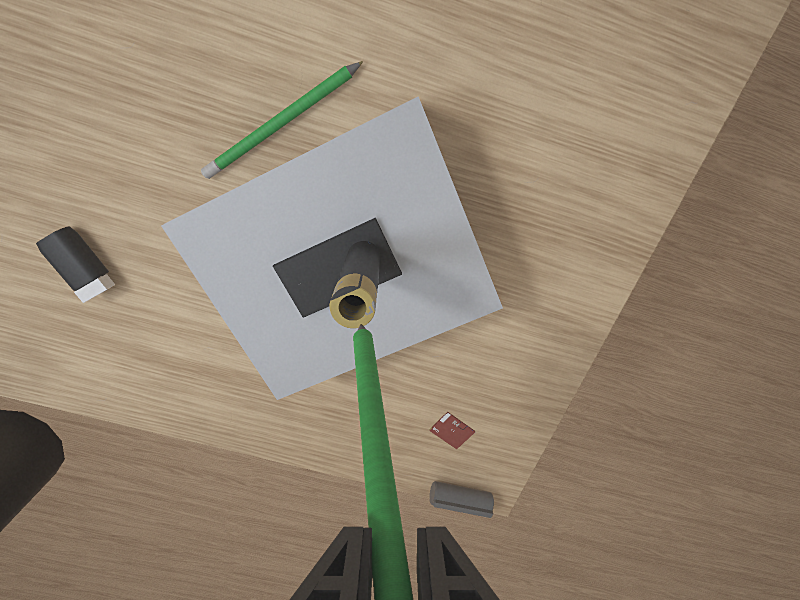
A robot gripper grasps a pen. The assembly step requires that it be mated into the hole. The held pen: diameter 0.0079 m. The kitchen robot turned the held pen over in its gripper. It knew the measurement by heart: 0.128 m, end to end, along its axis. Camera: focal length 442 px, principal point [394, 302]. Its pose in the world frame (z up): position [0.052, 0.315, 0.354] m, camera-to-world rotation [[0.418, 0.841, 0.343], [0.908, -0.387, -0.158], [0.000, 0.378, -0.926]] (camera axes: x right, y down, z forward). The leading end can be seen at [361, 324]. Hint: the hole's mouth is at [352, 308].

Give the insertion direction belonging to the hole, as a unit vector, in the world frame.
[0.00, 0.00, -1.00]

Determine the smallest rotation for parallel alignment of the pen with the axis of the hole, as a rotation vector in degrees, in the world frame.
[4, -8, 0]

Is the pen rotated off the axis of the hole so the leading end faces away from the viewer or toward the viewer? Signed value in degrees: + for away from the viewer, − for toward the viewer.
-4

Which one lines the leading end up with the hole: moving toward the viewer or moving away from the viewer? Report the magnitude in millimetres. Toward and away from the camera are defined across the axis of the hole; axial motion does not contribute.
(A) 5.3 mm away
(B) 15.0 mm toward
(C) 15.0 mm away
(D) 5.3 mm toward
D

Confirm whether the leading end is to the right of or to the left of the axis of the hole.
Right

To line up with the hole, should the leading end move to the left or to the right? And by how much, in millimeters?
5.0 mm left

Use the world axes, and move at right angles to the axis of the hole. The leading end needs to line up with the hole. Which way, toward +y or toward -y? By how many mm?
0.8 mm -y
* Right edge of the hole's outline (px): [366, 310]
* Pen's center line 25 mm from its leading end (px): [365, 358]
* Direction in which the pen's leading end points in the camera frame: [-0.13, -0.46, 0.88]
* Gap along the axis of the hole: 3.3 mm
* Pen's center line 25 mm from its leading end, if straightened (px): [356, 353]
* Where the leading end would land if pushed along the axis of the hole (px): [361, 321]
